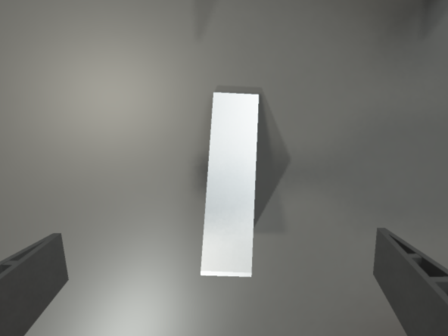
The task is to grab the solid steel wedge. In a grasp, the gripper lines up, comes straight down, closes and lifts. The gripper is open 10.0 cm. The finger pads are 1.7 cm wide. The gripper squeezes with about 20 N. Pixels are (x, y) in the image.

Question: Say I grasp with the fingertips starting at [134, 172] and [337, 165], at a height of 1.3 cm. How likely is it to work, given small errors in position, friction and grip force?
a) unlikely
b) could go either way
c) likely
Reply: c
